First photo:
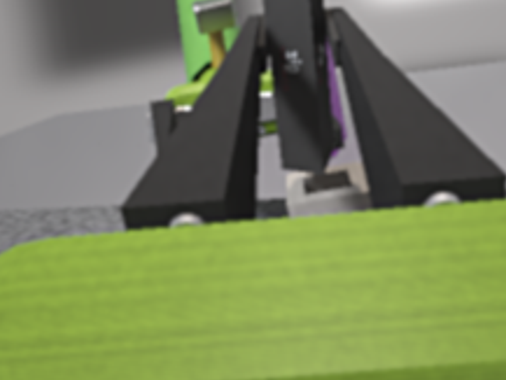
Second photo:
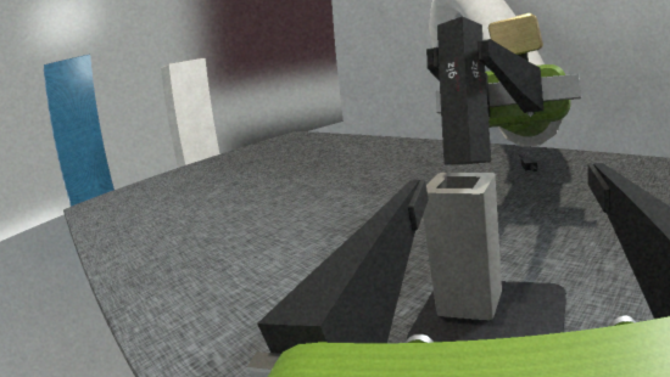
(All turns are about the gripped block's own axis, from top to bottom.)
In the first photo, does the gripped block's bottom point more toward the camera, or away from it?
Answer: away
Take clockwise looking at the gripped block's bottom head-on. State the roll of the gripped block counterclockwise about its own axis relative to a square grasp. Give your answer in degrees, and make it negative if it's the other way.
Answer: 20
